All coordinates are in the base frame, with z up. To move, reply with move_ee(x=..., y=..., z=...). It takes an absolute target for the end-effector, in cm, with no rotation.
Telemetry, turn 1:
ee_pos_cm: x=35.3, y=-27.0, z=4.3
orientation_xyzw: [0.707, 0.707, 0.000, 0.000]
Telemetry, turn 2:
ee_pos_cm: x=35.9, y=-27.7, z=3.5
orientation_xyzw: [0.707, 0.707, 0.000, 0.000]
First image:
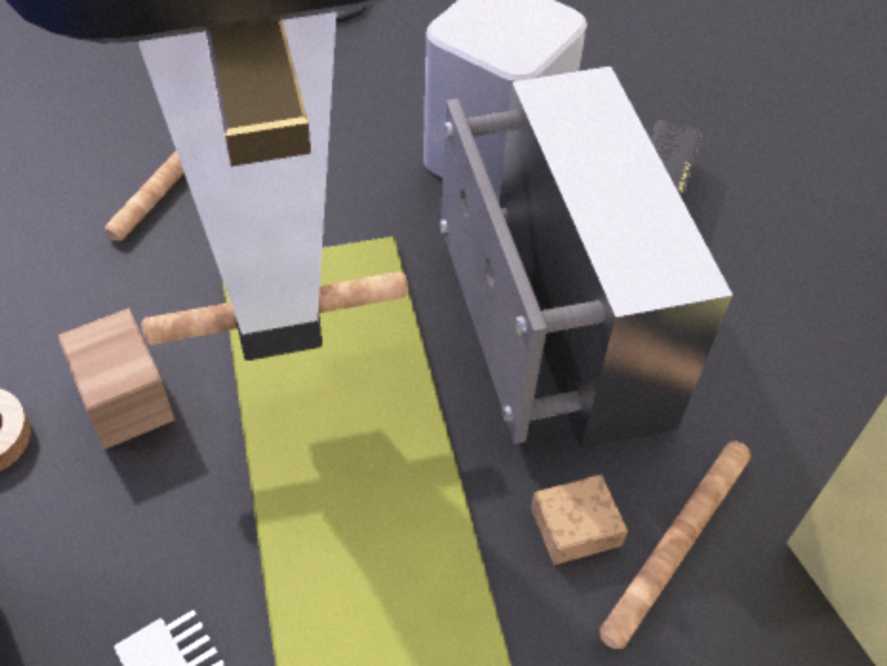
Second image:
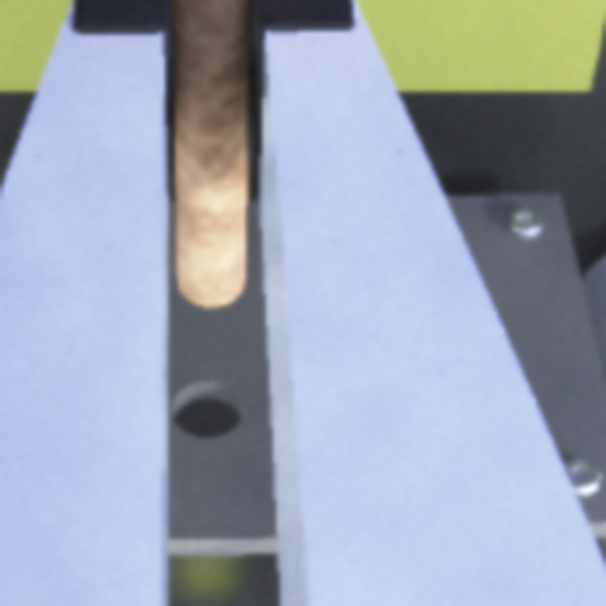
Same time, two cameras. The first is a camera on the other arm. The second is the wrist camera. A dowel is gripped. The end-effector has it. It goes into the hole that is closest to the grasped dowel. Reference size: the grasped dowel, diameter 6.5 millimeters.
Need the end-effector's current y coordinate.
-27.7 cm
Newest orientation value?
[0.707, 0.707, 0.000, 0.000]
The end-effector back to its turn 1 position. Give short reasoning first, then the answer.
Now at x=35.9, y=-27.7, z=3.5
Move by x=-0.6, y=0.7, z=0.8
x: 35.9 - 0.6 = 35.3
y: -27.7 + 0.7 = -27.0
z: 3.5 + 0.8 = 4.3
Final answer: move_ee(x=35.3, y=-27.0, z=4.3)
